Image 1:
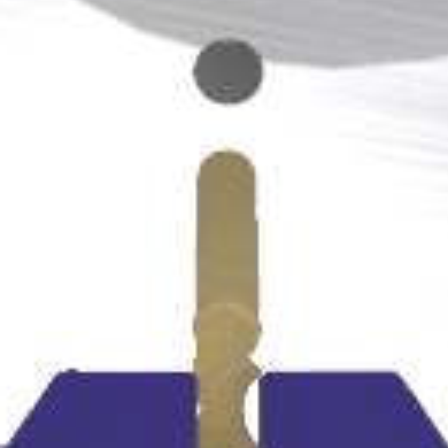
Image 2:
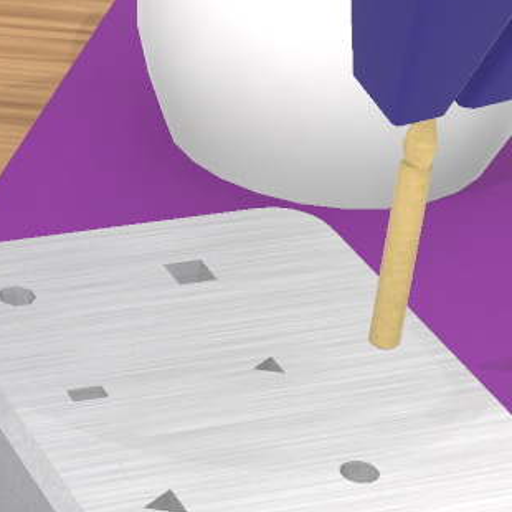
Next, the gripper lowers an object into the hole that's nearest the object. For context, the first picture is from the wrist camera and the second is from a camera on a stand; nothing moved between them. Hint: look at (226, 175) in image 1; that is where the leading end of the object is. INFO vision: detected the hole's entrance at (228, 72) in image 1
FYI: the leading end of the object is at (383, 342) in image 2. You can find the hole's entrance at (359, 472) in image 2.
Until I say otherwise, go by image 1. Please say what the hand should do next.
It's lined up and straight, so push it straight in.
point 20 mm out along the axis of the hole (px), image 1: (228, 190)
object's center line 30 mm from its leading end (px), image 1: (227, 407)
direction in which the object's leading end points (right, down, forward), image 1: [-0.03, -0.45, 0.89]
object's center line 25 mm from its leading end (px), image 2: (421, 135)
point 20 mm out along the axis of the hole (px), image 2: (387, 319)
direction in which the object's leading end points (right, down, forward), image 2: [-0.04, 0.83, 0.55]
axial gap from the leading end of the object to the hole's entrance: 17 mm
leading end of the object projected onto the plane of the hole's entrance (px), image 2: (359, 473)
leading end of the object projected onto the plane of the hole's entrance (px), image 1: (227, 75)
